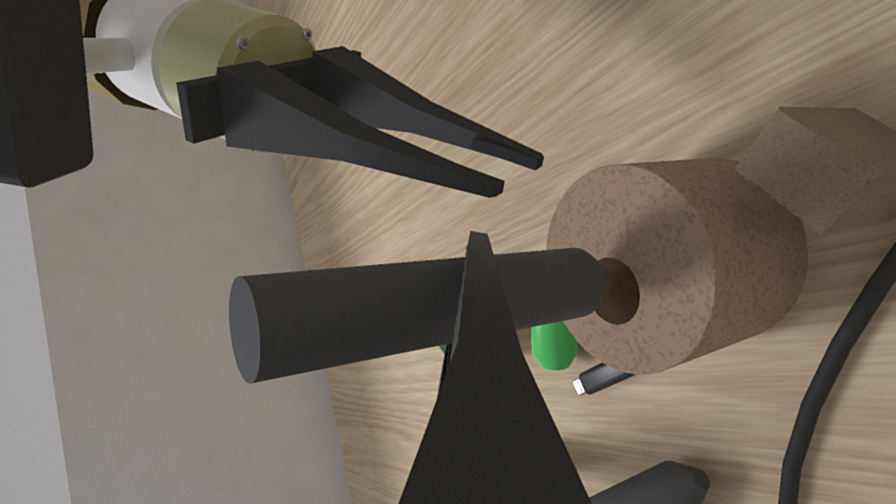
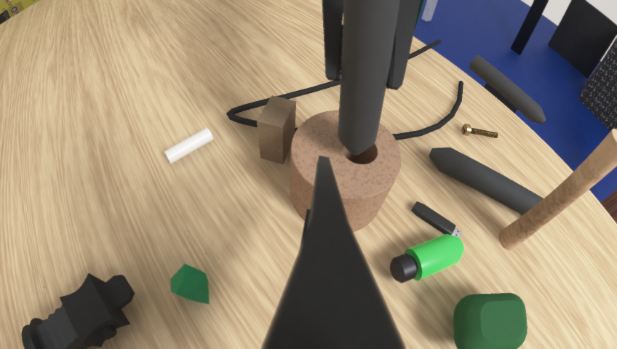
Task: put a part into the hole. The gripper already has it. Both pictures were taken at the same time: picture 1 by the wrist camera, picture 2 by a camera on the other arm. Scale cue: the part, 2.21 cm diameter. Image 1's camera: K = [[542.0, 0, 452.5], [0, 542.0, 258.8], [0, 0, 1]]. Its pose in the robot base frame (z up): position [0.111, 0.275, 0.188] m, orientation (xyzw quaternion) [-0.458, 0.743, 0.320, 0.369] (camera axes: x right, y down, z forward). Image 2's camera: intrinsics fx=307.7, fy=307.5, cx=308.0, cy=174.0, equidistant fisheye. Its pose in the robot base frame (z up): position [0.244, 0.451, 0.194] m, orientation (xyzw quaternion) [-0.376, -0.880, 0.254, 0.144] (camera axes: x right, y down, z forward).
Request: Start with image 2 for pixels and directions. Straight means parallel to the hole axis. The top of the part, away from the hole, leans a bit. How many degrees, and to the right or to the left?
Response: 6° to the left

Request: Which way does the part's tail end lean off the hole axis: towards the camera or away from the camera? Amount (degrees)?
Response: 1° away

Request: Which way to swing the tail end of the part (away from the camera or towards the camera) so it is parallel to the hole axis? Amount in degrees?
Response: 1° towards

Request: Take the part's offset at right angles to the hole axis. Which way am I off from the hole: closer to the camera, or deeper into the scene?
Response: Closer to the camera.

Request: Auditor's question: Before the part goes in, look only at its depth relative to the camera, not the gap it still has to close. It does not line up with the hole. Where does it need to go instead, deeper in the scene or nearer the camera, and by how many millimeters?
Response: Deeper in the scene, 4 mm

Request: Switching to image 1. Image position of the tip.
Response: [602, 278]

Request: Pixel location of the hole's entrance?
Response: [611, 291]

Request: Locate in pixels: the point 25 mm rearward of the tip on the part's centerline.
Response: [549, 286]

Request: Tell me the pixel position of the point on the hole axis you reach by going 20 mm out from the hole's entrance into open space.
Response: [567, 301]

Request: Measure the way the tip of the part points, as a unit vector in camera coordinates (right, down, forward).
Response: [0.80, -0.07, 0.59]

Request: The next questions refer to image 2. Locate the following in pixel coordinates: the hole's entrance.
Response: [359, 149]

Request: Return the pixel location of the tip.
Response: [355, 150]

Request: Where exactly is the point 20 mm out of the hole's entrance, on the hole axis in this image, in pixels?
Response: [366, 127]

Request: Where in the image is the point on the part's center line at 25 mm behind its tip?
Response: [359, 119]

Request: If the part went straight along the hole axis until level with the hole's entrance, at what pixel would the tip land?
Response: [354, 152]

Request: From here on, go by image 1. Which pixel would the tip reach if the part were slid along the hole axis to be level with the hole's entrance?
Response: [607, 277]
